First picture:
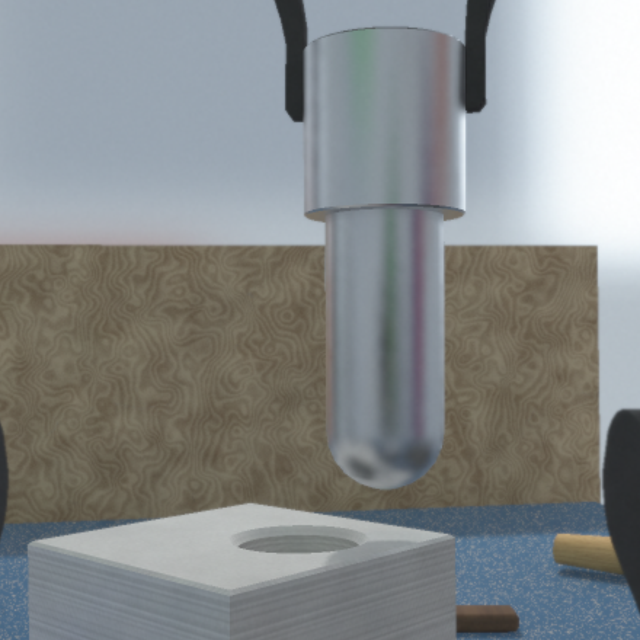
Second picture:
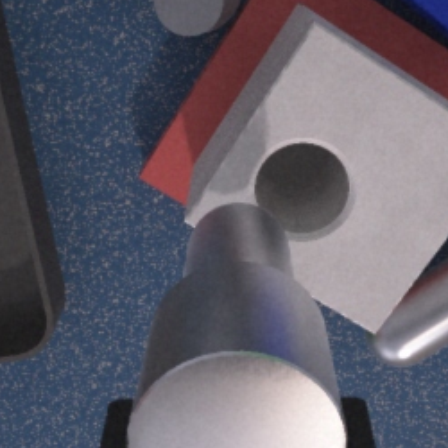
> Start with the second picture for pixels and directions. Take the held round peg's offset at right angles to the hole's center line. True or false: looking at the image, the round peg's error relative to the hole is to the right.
False
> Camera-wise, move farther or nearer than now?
Nearer
